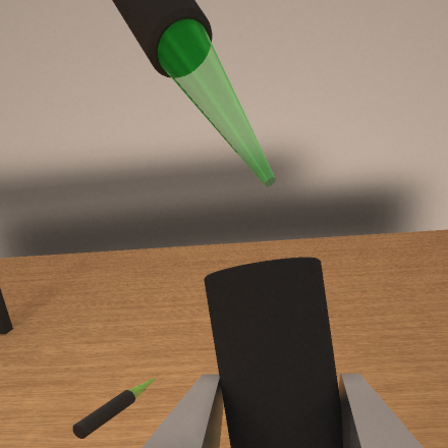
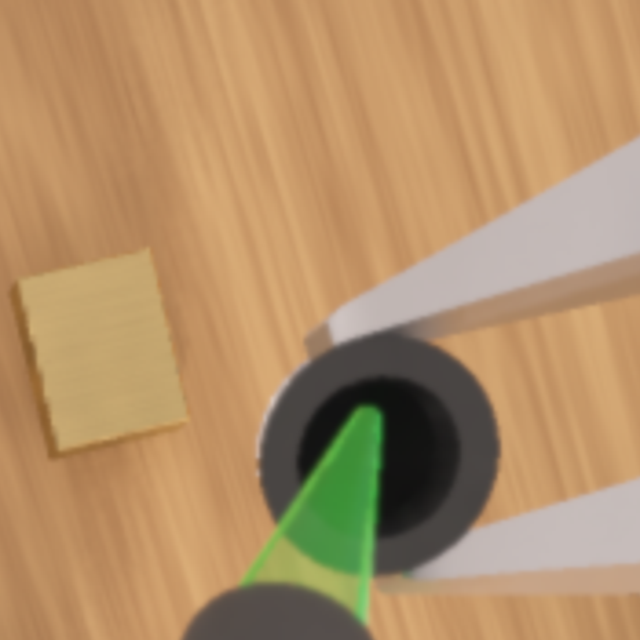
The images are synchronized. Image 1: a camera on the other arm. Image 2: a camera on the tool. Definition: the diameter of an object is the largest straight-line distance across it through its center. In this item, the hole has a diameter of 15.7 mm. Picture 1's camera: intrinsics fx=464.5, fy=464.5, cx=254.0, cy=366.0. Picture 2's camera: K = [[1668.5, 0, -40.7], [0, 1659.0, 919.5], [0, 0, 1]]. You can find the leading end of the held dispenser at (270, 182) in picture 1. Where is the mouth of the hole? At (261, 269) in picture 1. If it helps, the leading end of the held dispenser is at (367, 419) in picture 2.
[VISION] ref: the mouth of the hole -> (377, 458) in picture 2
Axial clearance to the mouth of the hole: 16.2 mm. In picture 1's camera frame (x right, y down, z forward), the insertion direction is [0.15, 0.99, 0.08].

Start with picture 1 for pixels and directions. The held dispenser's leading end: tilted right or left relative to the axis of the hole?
right

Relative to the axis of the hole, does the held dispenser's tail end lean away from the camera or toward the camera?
away

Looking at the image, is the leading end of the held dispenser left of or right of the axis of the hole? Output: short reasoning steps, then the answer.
Leading end at (270, 182), hole at (261, 269)
Gap along the axis ≈ 16.2 mm
Pushed straight in, it lands at (282, 266)
Its miss has a component of 20.9 px right
Scale that way ≈ 5.09 px/mm
Offset = 20.9 / 5.09 = 4.1 mm
So: right
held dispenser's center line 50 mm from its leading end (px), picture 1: (159, 12)
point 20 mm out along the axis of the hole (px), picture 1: (246, 165)
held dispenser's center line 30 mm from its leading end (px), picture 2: (303, 600)
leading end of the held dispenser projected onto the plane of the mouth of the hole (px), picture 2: (362, 418)

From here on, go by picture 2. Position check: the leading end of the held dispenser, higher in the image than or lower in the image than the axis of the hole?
higher

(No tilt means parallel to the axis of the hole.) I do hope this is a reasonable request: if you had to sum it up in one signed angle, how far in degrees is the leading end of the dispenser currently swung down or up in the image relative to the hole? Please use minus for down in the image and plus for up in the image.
+26°

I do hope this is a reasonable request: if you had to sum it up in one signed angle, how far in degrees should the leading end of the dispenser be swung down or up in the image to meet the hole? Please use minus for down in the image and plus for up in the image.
-26°
